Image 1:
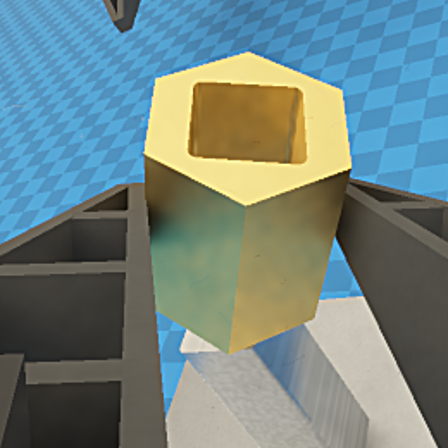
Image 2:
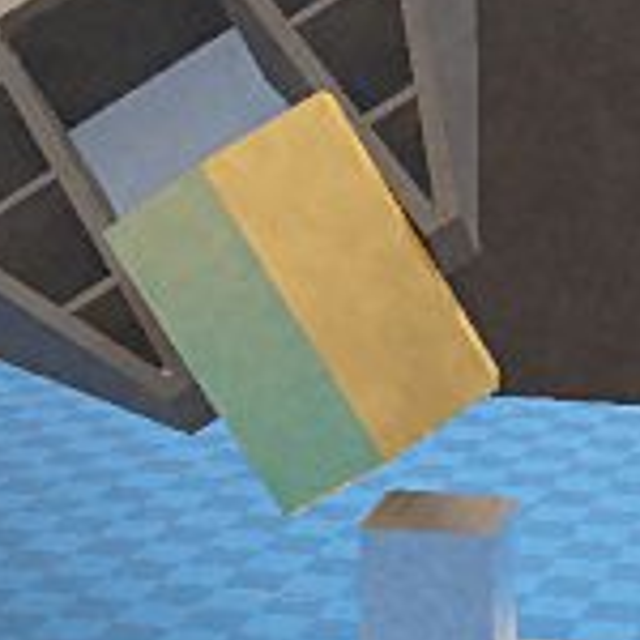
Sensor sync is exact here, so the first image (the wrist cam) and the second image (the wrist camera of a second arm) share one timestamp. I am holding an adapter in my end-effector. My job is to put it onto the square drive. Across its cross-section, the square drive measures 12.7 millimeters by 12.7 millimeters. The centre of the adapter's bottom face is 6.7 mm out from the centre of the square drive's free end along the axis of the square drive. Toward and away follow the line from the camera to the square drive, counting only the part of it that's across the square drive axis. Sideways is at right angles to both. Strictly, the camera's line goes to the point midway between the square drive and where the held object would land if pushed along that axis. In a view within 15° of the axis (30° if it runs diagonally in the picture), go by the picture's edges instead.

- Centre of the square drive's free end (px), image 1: (226, 314)
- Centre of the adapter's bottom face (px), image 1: (231, 273)
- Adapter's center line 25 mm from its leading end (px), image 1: (244, 146)
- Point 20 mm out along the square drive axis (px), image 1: (156, 220)
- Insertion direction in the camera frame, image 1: [0.51, 0.74, 0.44]
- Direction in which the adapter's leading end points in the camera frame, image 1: [0.00, 0.74, 0.68]
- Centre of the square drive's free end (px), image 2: (440, 511)
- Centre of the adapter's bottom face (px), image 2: (395, 443)
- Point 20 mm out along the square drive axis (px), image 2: (440, 297)
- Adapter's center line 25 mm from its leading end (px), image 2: (245, 203)
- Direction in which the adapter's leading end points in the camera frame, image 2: [0.52, 0.82, 0.25]
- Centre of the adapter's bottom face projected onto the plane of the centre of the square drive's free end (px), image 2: (395, 513)
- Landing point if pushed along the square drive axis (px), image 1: (252, 303)
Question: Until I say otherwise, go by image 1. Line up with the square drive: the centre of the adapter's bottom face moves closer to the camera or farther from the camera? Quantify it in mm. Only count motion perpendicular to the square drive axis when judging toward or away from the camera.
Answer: Farther, 2 mm
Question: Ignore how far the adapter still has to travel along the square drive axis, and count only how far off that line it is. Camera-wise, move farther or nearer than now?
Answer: Farther
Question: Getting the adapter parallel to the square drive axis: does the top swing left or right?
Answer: Left
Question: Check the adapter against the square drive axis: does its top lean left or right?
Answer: Right
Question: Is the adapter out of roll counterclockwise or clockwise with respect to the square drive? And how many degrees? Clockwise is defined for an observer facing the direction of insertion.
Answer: Counterclockwise, 14 degrees
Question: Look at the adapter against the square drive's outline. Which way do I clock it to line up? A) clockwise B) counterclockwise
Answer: A
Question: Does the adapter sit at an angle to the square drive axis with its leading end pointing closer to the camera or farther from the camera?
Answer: Farther
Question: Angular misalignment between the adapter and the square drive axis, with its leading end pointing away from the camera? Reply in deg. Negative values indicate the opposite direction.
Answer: 24
